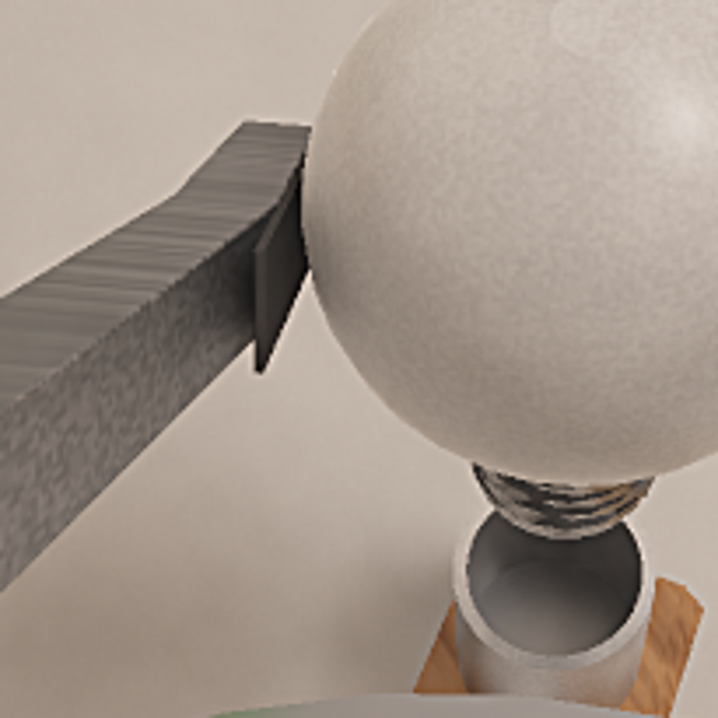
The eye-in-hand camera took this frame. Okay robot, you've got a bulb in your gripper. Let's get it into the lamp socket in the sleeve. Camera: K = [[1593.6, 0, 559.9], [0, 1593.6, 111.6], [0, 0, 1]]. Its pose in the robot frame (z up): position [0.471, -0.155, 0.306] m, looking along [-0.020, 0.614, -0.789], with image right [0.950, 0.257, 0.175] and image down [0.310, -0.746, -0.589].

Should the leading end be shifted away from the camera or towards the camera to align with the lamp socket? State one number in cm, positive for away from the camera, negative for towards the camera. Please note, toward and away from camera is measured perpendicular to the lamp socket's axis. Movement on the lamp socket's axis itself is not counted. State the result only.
-0.11

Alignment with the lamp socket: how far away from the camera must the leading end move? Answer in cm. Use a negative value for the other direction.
-0.11
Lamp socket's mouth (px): [554, 569]

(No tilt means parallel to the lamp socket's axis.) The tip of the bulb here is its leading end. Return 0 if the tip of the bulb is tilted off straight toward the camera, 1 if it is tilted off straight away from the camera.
1

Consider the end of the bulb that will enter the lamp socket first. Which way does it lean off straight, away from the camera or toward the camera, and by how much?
Away from the camera, 3°

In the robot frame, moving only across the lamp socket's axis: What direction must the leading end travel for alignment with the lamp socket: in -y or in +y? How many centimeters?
-y, 0.11 cm
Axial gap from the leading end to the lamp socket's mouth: 3.54 cm
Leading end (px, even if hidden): [564, 450]
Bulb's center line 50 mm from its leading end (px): [578, 250]
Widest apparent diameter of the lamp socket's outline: 176 px
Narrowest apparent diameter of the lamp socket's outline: 167 px
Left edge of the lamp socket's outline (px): [466, 562]

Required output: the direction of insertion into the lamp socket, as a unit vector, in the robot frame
[0.15, -0.01, -0.99]
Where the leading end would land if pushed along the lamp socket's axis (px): [555, 562]

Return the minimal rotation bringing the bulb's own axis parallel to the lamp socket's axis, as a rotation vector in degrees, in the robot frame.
[-2, 0, 0]
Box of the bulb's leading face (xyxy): [476, 372, 651, 534]
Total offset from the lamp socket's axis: 0.11 cm
